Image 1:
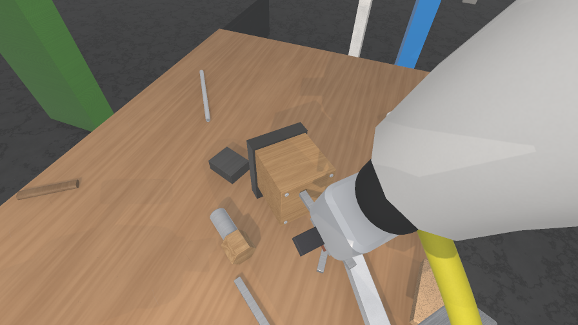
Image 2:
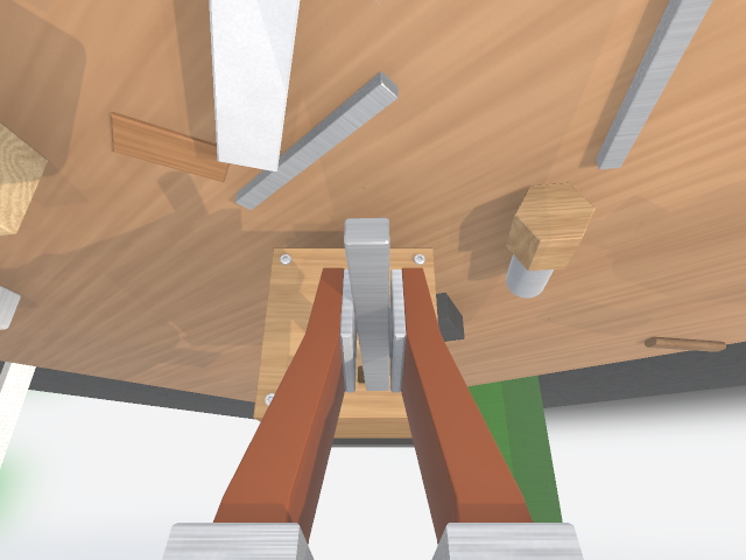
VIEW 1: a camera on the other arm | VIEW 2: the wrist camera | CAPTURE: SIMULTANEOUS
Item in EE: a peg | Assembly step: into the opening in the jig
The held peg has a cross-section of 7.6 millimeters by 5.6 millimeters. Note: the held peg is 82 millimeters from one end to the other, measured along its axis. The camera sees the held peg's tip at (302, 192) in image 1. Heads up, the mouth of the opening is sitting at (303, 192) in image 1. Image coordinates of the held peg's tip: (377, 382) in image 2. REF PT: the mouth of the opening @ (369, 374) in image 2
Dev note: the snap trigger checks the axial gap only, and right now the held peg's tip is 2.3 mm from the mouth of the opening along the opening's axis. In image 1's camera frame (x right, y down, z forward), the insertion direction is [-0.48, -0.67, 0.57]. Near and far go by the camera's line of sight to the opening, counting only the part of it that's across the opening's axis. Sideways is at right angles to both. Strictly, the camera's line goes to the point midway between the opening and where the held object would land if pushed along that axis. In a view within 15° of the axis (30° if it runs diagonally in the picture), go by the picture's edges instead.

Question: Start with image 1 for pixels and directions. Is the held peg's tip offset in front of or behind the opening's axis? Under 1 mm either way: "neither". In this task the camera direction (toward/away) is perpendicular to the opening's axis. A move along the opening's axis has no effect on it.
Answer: In front

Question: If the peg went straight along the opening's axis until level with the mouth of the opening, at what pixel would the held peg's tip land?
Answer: (301, 191)

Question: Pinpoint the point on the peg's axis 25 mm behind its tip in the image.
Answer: (316, 213)

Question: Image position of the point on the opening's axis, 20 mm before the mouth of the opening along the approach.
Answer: (313, 207)

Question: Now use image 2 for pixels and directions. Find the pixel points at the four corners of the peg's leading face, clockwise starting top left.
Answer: (366, 374), (388, 374), (389, 391), (365, 391)

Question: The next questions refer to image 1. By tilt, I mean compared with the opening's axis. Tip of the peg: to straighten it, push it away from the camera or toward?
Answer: Away

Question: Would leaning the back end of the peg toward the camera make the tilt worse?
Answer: No

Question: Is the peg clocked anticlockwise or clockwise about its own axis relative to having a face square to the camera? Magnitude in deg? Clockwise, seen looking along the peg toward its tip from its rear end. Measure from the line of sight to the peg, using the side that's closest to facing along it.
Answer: Unclear from this view: somewhere between 60° clockwise and 0°. I'd look again from closer, or from another side.

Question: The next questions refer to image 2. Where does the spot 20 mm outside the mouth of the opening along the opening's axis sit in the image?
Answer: (368, 358)

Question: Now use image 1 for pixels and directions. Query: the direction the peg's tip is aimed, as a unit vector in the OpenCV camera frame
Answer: [-0.50, -0.72, 0.49]

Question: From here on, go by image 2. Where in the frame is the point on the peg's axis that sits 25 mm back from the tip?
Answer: (375, 355)

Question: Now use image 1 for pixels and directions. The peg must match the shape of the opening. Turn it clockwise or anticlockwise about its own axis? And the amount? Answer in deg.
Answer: 0°

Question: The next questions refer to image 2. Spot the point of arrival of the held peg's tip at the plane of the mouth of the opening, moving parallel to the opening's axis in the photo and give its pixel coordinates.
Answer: (377, 384)
